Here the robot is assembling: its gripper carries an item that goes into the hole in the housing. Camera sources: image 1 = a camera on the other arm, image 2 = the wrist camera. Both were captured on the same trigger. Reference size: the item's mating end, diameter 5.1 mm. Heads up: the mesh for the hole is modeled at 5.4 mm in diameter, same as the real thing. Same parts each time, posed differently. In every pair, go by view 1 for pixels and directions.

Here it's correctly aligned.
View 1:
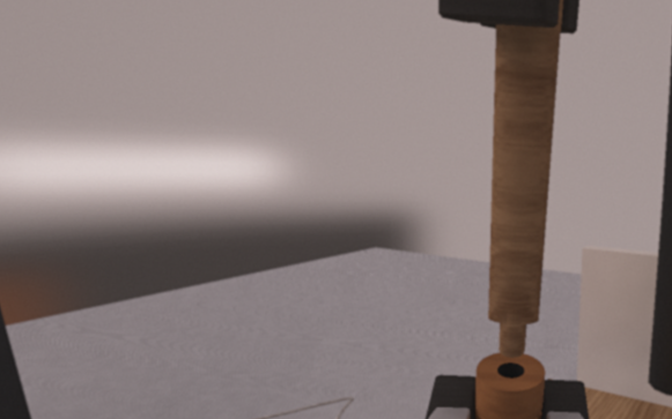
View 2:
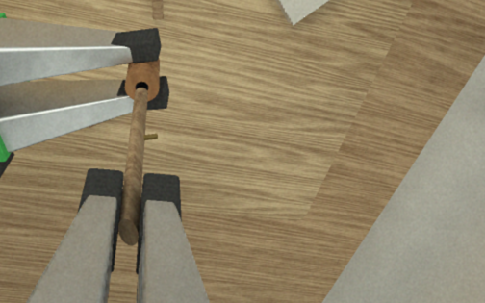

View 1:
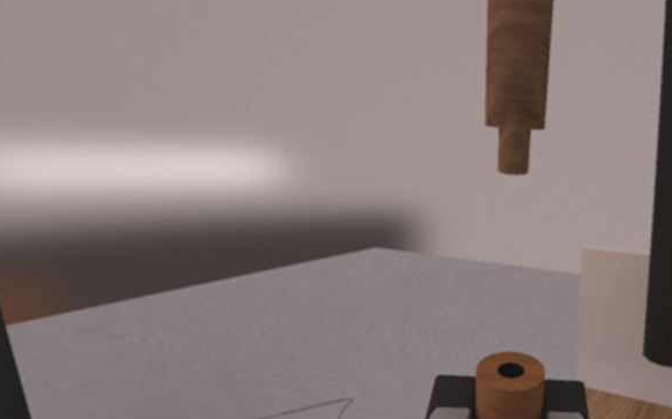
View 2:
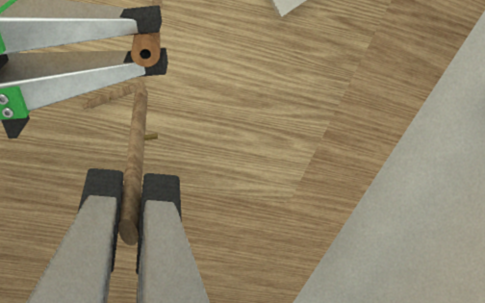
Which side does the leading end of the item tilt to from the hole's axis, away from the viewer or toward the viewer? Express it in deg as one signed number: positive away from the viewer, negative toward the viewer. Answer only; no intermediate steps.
0

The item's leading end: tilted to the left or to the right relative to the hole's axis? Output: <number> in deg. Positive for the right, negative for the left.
0

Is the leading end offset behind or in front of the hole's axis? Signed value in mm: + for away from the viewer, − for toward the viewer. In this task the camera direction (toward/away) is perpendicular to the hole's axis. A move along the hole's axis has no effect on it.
0.2

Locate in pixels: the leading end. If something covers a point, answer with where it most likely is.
(513, 171)

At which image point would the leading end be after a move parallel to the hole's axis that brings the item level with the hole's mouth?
(504, 369)

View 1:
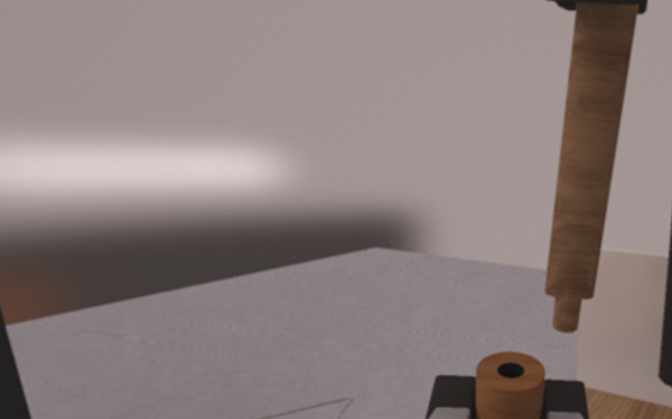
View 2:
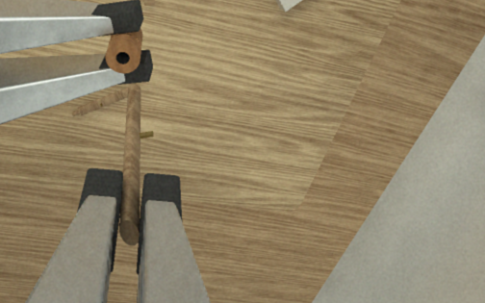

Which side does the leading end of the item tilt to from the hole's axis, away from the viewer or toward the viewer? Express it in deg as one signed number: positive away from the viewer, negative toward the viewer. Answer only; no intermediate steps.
-2

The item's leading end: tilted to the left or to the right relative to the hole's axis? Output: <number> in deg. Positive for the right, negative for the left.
-2

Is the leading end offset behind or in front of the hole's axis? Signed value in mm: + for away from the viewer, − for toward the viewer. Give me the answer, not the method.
3.8

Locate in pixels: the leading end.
(564, 327)

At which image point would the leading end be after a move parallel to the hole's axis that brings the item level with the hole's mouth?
(561, 363)

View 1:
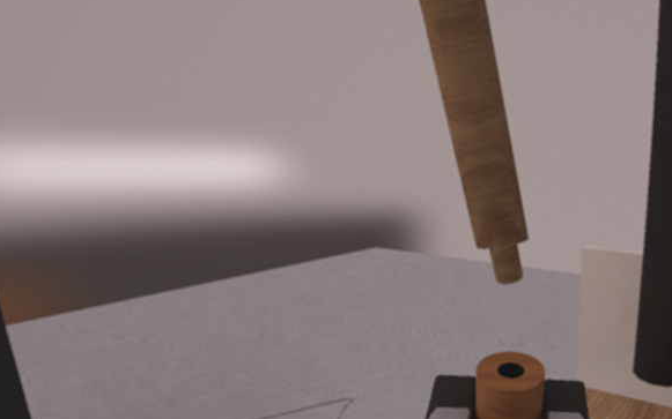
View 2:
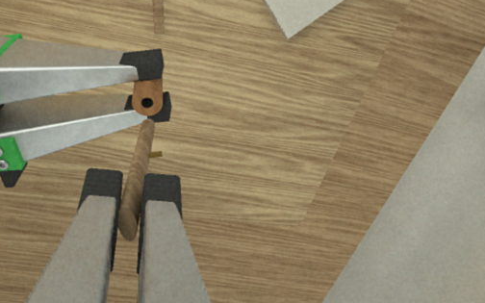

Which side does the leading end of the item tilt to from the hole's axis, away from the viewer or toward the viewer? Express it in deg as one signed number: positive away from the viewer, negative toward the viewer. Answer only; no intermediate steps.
0

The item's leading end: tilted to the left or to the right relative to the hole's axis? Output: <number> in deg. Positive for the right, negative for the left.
13

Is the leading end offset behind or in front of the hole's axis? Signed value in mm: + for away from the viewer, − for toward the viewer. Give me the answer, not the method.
1.5

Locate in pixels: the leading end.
(509, 278)

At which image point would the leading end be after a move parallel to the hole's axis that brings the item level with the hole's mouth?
(505, 365)
